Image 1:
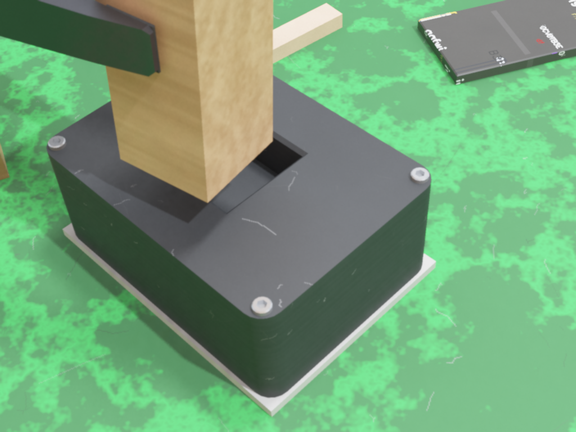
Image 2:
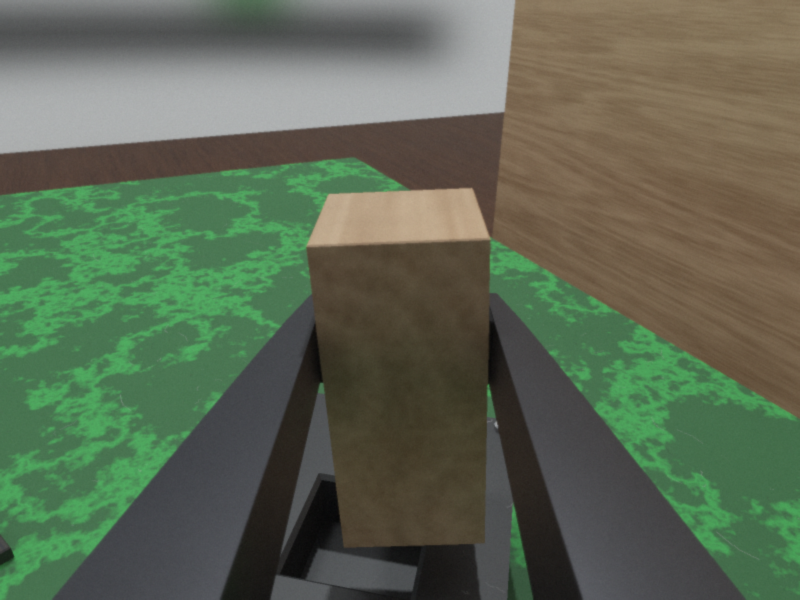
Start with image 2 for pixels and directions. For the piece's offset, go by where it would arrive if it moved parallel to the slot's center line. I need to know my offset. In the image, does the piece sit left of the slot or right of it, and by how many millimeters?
Right of it, 16.0 mm

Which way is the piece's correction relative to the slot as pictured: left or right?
Left

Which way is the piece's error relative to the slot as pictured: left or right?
Right

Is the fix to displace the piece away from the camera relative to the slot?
Yes

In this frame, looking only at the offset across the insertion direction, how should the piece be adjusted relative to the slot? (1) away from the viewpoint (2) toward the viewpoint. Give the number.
1

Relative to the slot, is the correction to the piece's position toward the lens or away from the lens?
Away from the lens

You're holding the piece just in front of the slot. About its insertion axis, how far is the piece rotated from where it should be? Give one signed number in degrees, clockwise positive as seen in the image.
-11°

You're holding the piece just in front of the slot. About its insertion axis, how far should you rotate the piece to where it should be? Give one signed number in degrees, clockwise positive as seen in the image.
+11°

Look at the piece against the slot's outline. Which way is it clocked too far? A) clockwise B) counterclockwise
B

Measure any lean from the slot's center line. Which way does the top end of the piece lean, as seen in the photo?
Left

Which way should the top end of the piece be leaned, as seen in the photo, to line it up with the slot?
Right

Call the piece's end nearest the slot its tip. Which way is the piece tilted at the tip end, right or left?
Right

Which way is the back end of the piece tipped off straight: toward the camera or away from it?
The back end is tipped away from the camera.

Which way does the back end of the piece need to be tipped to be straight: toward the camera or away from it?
The back end needs to be tipped toward the camera.
